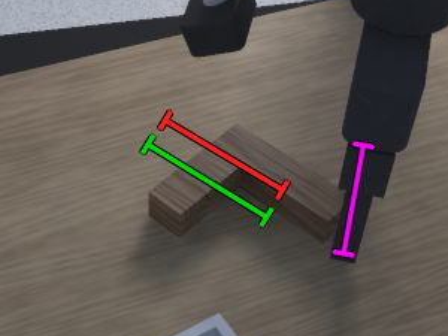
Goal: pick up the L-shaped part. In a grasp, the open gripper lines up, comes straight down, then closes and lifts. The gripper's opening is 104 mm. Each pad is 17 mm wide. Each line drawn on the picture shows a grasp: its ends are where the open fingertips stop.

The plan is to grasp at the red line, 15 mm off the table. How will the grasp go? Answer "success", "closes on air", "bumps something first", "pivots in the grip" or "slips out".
bumps something first
